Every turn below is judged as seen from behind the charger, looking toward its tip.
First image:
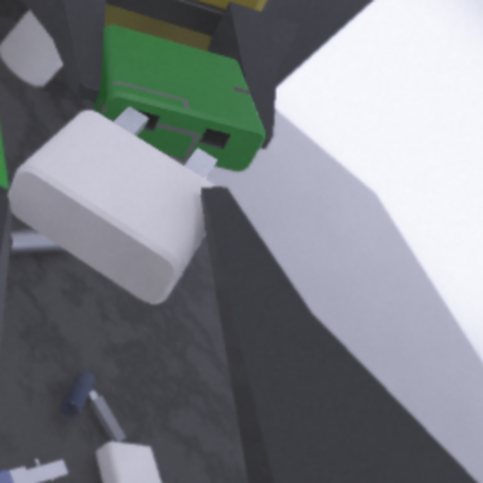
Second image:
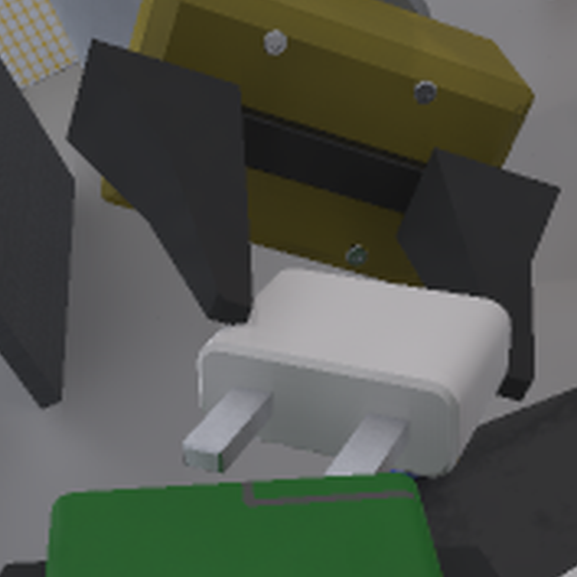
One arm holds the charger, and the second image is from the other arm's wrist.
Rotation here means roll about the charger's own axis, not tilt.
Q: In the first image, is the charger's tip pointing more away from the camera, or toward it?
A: away
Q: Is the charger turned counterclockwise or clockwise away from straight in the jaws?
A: clockwise
